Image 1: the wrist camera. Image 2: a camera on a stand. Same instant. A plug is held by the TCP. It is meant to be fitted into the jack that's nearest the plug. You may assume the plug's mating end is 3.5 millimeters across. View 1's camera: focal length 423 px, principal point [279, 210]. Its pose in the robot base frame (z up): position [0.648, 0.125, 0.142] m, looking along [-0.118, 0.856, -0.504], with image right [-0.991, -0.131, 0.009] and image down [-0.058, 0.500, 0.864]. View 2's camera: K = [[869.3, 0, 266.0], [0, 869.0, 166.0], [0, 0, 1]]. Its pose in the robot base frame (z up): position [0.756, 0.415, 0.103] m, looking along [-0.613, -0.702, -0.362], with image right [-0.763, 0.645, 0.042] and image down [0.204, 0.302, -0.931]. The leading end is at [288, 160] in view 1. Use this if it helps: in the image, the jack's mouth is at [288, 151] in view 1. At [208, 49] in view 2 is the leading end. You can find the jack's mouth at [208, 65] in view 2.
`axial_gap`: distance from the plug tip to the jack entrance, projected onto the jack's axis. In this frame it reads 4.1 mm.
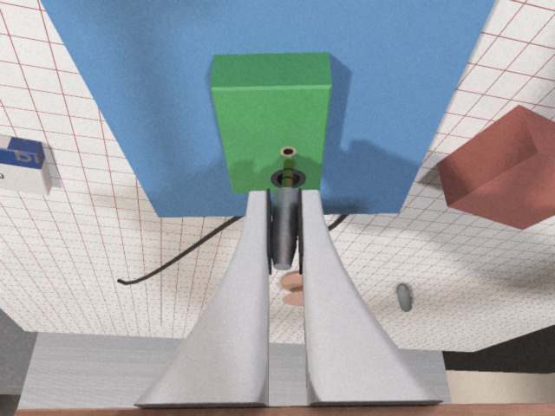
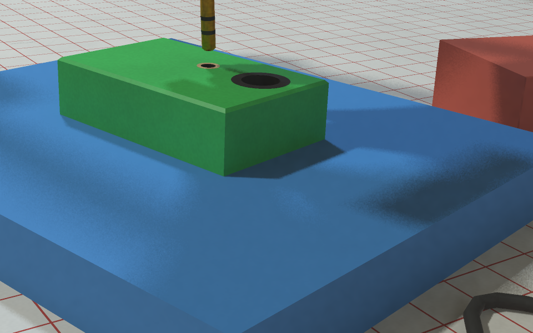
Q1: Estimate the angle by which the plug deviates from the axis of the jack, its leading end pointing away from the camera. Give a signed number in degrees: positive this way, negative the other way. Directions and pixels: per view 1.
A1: 0
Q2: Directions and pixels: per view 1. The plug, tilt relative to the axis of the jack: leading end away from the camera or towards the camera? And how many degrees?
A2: 0°
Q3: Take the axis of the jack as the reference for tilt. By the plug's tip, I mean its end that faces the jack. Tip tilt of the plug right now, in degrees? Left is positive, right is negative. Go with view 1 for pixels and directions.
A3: -4°
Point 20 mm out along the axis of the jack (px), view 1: [289, 198]
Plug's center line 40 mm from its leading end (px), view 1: [282, 265]
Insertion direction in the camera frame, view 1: [-0.01, -0.86, 0.50]
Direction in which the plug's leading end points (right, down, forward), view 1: [0.06, -0.86, 0.50]
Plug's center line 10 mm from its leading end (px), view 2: [207, 10]
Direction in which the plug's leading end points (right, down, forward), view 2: [0.01, 0.91, 0.41]
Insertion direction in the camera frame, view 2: [-0.04, 0.93, 0.36]
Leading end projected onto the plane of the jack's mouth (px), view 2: [208, 65]
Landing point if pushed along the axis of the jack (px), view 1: [288, 151]
